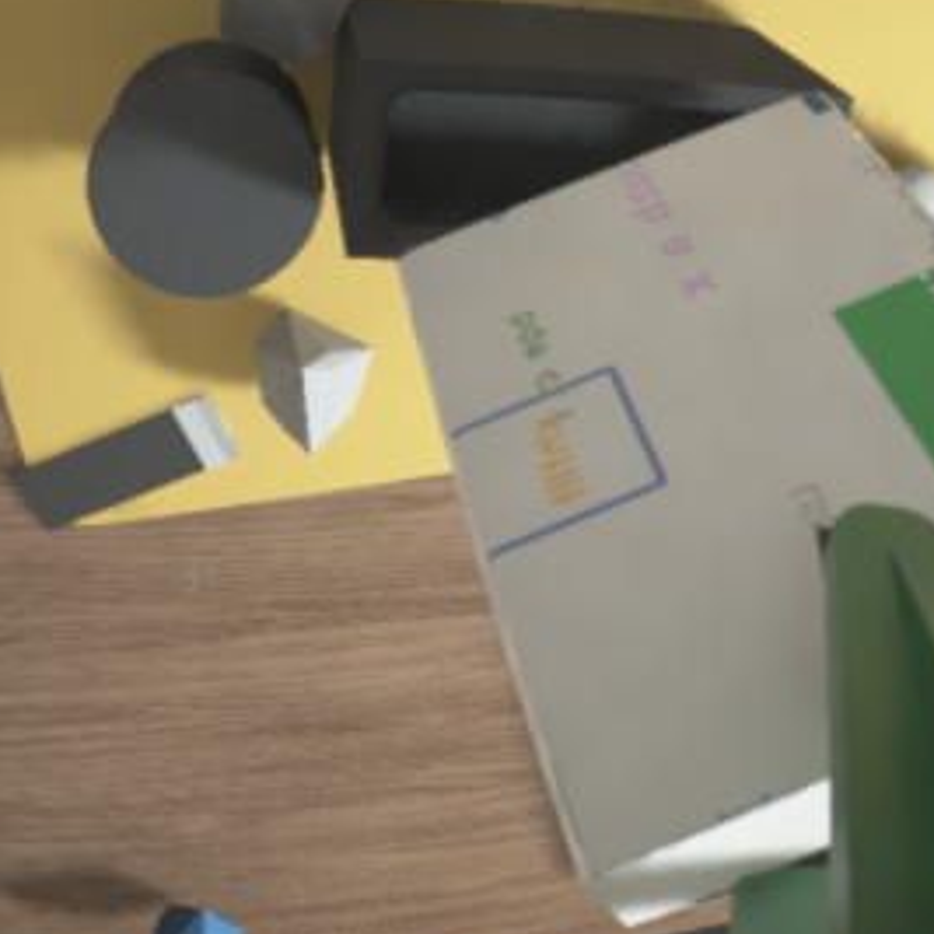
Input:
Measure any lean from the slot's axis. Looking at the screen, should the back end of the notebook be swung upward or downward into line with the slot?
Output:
upward
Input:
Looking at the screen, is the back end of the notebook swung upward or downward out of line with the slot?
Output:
downward
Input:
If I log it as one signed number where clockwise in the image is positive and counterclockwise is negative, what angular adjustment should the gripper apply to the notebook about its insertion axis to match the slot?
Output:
27.6°
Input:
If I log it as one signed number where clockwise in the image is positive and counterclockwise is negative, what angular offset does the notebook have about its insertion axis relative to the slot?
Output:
-27.6°
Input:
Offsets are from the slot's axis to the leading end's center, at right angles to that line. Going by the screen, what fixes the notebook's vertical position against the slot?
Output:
Bring it higher
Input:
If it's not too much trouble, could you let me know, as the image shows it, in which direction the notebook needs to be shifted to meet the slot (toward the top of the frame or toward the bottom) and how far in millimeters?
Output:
Toward the top of the frame, 3.8 mm
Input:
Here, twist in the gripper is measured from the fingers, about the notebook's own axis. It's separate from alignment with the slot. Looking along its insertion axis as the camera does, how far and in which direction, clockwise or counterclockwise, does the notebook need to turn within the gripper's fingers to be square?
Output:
It needs to turn 27.8° clockwise in the fingers.
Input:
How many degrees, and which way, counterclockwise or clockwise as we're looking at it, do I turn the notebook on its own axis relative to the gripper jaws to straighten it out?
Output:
27.8 degrees clockwise
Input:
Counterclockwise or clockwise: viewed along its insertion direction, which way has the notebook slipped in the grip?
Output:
It has slipped counterclockwise in the grip.
